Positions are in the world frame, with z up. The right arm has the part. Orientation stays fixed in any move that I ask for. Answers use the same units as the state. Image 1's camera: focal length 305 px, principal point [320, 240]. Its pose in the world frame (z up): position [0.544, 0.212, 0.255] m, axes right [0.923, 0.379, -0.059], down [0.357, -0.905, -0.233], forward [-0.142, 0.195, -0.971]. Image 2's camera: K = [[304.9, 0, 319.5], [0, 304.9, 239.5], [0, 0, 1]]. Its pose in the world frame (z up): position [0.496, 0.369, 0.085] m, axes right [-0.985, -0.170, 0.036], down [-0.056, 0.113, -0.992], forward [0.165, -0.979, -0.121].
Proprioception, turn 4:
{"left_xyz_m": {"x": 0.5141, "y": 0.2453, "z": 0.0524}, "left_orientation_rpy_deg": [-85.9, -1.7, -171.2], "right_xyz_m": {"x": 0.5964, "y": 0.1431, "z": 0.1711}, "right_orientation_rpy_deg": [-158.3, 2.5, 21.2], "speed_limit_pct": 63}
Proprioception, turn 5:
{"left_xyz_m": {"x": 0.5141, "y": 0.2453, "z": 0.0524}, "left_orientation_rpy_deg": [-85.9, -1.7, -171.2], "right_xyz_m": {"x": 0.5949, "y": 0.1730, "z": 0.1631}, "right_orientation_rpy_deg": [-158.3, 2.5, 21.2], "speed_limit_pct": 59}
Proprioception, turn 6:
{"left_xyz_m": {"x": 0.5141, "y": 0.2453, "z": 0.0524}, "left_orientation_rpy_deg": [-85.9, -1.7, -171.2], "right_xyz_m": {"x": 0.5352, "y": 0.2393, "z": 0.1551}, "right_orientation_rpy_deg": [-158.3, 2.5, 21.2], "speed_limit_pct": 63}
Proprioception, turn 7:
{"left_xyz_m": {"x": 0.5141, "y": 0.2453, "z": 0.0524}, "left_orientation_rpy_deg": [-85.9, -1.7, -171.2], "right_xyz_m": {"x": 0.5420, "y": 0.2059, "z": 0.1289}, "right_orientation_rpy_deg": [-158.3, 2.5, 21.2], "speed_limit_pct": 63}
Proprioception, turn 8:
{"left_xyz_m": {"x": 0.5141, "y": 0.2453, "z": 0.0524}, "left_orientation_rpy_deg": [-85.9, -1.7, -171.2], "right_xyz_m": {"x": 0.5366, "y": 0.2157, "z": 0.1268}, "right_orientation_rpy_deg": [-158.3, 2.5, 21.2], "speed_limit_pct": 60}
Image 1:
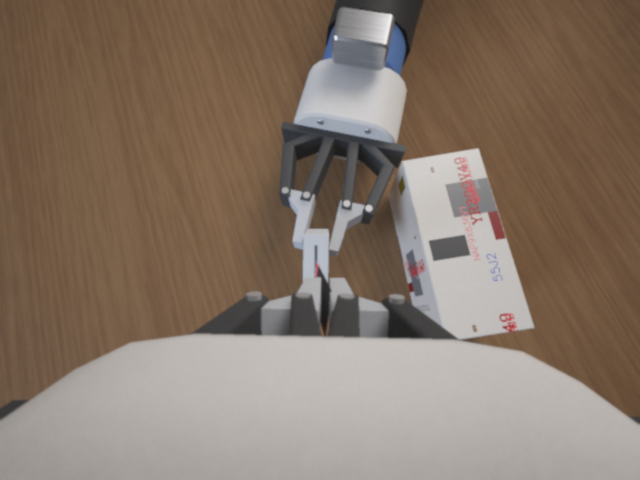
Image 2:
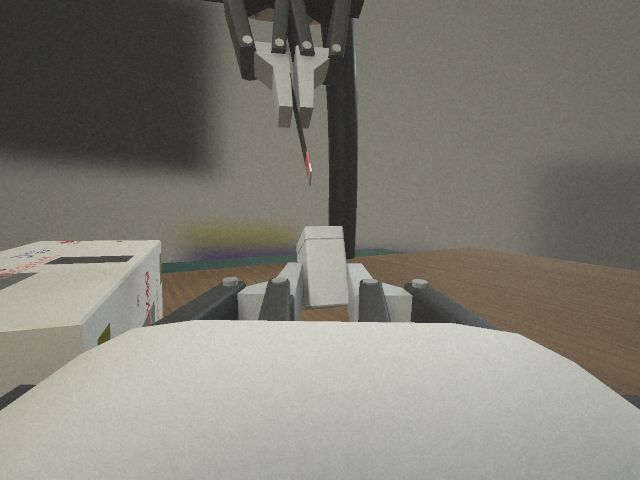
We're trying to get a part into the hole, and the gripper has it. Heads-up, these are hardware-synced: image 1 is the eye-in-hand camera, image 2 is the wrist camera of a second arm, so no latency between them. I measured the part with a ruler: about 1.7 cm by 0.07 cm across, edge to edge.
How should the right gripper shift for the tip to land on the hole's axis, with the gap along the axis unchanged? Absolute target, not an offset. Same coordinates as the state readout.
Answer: {"x": 0.5352, "y": 0.2184, "z": 0.1280}
